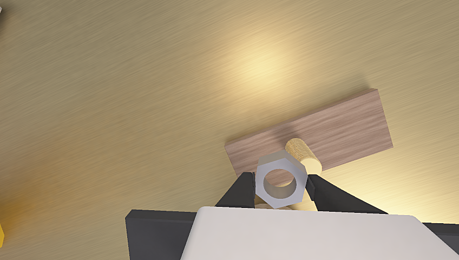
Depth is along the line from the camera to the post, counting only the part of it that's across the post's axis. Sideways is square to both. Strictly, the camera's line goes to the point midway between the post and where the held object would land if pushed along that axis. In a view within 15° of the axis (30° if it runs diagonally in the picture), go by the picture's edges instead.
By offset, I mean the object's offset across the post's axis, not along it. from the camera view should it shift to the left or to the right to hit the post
to the right
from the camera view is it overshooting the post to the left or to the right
to the left
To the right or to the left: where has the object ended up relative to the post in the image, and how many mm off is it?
To the left, 16.6 mm
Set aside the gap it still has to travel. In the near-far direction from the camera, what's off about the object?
It's too near the camera.
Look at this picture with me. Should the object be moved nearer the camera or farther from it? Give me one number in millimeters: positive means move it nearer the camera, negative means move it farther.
-8.8 mm
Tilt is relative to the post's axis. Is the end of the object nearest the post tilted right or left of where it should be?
right
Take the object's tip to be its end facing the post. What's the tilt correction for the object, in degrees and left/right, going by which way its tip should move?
5.7° left
